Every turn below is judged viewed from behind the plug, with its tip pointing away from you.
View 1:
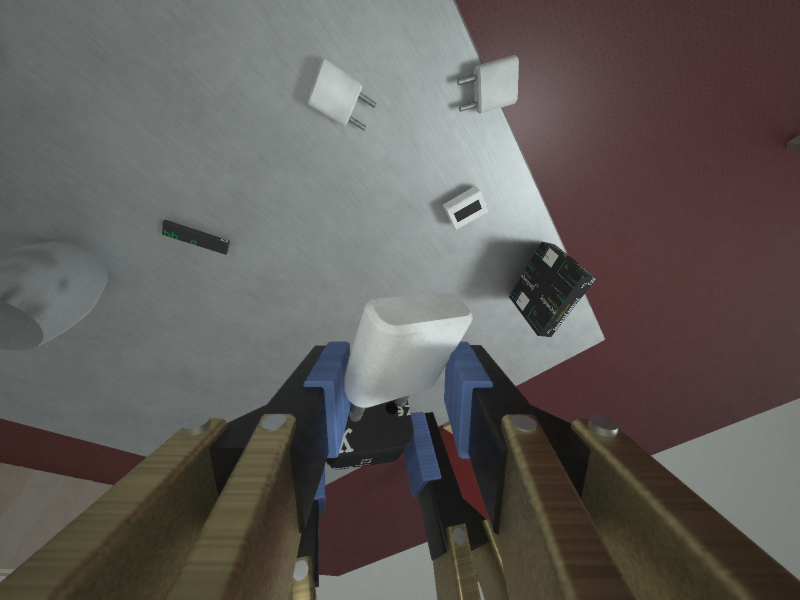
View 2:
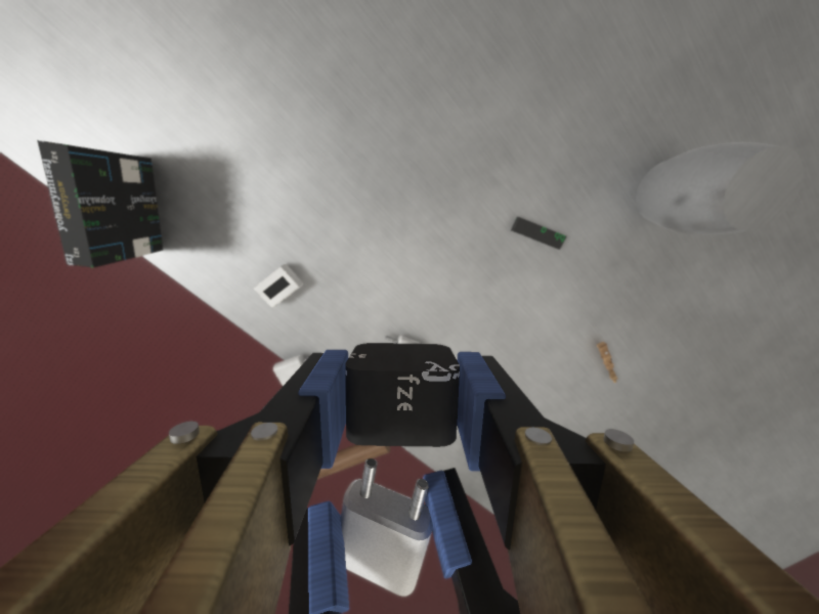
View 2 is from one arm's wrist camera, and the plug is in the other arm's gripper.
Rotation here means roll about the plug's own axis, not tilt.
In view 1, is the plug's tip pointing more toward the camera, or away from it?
Away
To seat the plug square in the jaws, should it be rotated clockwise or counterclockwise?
Clockwise
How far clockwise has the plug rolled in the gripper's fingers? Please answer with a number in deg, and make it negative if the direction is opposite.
-29.2
